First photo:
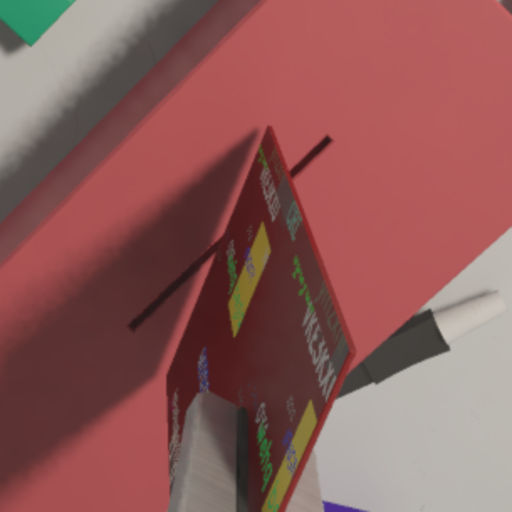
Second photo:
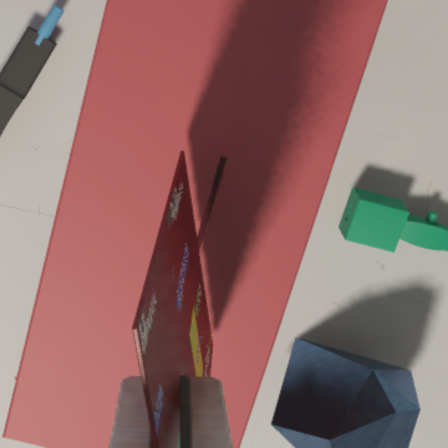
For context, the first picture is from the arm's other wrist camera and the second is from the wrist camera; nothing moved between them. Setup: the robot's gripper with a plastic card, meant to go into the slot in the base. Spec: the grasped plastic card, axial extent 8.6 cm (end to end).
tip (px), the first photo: [217, 254]
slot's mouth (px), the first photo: [227, 236]
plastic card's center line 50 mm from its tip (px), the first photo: [238, 391]
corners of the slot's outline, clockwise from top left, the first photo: [130, 323], [323, 139], [329, 144], [136, 328]
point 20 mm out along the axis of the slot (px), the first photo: [224, 279]
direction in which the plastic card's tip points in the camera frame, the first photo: [-0.09, -0.28, 0.96]
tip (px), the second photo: [197, 251]
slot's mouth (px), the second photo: [195, 255]
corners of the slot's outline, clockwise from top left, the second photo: [220, 160], [225, 161], [171, 345], [166, 344]
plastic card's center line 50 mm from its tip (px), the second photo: [181, 357]
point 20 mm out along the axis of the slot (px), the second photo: [197, 288]
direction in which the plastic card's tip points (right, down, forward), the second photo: [0.10, -0.31, 0.95]
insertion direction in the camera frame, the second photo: [0.01, -0.27, 0.96]
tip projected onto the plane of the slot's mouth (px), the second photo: [197, 245]
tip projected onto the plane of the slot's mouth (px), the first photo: [218, 247]

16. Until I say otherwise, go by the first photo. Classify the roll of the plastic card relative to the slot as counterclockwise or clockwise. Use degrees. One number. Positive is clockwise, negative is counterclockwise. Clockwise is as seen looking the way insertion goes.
-23

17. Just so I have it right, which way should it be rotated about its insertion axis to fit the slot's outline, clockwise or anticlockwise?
Clockwise

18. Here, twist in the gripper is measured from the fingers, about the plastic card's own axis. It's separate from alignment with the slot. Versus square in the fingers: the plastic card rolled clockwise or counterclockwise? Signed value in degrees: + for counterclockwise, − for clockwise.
9

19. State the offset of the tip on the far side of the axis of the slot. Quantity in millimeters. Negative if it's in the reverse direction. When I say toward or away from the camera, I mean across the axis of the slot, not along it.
2

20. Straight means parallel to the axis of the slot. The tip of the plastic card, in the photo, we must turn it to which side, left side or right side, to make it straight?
right

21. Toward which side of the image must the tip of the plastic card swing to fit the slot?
Right

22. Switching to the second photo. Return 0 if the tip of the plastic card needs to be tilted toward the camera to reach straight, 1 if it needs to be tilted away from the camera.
1

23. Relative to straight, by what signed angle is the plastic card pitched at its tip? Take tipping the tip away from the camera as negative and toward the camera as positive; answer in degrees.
+2°

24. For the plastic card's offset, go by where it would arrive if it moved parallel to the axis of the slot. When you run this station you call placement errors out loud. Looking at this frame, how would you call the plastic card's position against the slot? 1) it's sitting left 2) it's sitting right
2

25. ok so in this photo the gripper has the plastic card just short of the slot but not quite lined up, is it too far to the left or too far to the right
too far to the right
